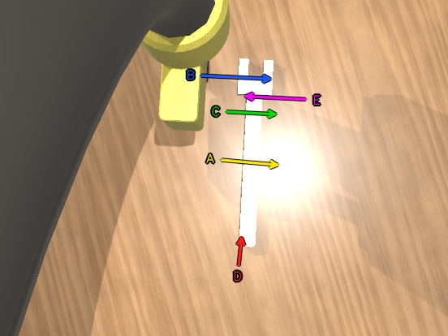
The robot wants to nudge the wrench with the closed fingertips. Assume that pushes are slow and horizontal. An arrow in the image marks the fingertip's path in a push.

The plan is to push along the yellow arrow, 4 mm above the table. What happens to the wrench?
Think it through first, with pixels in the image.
The push goes from (221, 159) to (277, 164).
In the image, it goes mostly right.
The center of mass is at (252, 143).
The push's line passes below the center of mass.
Pushing right, below the center of mass, turns it counterclockwise.
Answer: It slides, and turns counterclockwise by about 25° (seen from above).
